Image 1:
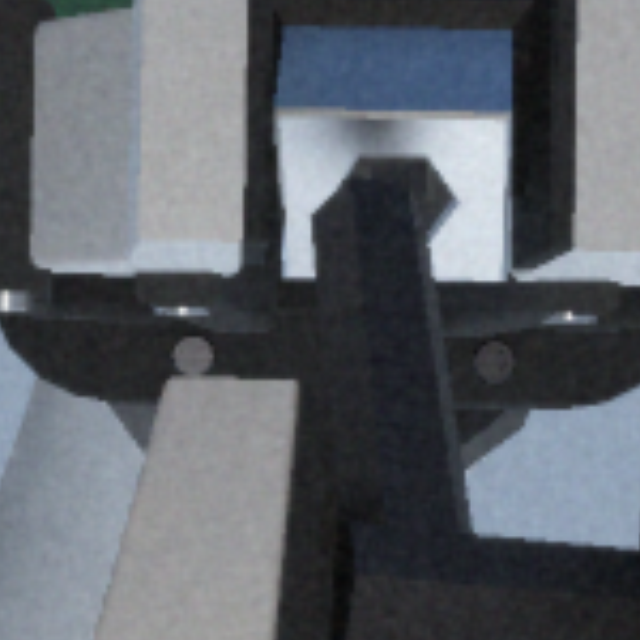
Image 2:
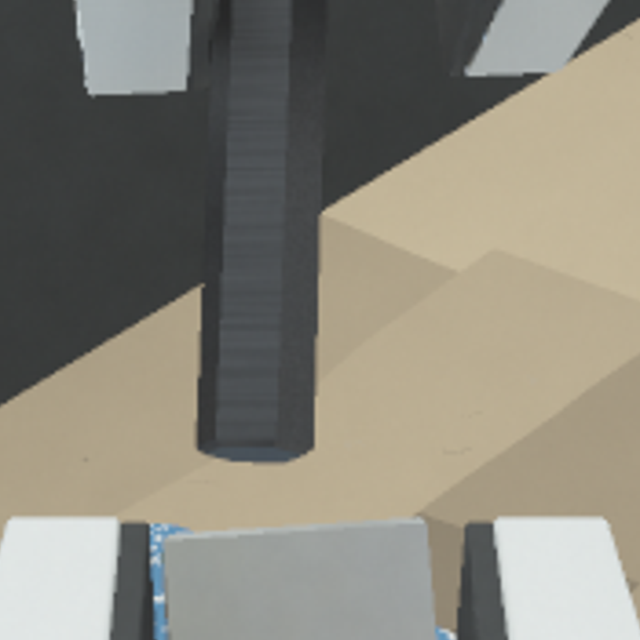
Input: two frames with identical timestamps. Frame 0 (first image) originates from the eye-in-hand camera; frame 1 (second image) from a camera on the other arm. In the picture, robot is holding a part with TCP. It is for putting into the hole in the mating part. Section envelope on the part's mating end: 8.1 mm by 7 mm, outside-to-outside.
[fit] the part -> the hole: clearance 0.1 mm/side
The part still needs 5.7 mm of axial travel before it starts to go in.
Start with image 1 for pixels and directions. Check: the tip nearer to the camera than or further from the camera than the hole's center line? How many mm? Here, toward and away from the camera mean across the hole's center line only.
Nearer, 2.8 mm
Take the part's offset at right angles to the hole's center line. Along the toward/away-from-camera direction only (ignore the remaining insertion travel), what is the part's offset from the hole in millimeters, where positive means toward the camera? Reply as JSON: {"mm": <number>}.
{"mm": 2.8}
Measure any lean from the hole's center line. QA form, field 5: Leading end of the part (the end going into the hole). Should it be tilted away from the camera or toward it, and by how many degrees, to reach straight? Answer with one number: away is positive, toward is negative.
-3°
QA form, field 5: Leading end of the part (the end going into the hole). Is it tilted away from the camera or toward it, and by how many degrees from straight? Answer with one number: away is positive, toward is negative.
3°
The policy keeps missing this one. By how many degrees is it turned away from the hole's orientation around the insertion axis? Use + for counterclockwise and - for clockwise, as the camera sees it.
-12°
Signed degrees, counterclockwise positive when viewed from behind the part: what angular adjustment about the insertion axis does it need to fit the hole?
+12
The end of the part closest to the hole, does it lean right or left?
It leans left.
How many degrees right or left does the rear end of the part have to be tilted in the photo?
6° left.
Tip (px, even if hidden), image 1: x=368, y=218
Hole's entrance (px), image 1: x=394, y=201
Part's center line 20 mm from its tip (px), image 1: x=390, y=406
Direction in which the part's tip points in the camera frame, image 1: [-0.12, -0.61, 0.78]
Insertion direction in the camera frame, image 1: [-0.01, -0.66, 0.75]
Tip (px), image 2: x=254, y=455
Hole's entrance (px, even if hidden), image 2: x=286, y=534
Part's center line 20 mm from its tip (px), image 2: x=264, y=170
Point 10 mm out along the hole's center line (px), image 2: x=275, y=384
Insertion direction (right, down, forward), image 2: [0.07, 0.99, -0.11]
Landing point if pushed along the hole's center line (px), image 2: x=260, y=539
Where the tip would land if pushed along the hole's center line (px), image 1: x=371, y=167
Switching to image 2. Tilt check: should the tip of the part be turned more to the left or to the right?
right
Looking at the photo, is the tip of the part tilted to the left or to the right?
To the left.
